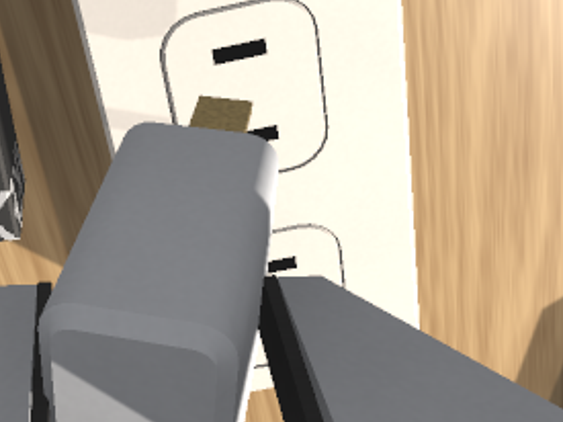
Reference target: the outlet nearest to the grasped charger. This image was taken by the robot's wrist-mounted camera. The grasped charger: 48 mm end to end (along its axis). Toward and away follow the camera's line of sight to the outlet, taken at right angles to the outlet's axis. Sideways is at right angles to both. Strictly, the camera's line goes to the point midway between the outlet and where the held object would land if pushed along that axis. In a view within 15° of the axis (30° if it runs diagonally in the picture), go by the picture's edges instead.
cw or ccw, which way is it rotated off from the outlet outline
cw
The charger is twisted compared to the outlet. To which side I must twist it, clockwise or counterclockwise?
Counterclockwise
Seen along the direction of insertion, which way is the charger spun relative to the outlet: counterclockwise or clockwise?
It's spun clockwise.
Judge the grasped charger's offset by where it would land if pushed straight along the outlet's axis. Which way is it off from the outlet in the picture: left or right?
Left
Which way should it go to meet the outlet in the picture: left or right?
Right
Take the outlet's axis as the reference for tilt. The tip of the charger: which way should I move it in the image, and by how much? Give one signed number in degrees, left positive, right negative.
18°
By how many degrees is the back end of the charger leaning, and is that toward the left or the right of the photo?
18°, toward the left.
